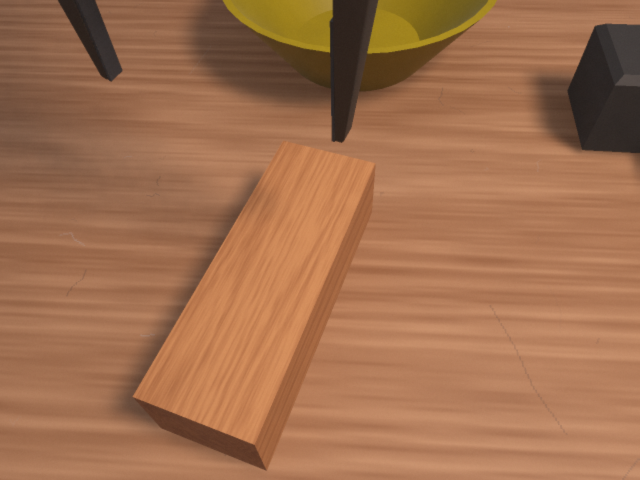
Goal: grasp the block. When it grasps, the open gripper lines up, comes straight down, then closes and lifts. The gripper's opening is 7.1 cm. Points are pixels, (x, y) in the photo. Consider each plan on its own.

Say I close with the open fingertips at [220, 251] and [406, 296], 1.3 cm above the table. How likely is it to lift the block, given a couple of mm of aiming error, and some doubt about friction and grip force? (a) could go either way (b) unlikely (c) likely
c

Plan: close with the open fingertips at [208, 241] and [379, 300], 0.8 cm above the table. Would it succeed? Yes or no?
Yes

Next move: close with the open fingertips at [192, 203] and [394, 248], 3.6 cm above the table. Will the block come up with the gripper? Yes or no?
No

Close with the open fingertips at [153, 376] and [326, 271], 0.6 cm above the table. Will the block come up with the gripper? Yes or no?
No

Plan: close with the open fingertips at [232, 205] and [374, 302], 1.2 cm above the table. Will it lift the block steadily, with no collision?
Yes.

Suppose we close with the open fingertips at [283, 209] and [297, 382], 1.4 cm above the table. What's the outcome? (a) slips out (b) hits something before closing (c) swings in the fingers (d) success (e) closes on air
b
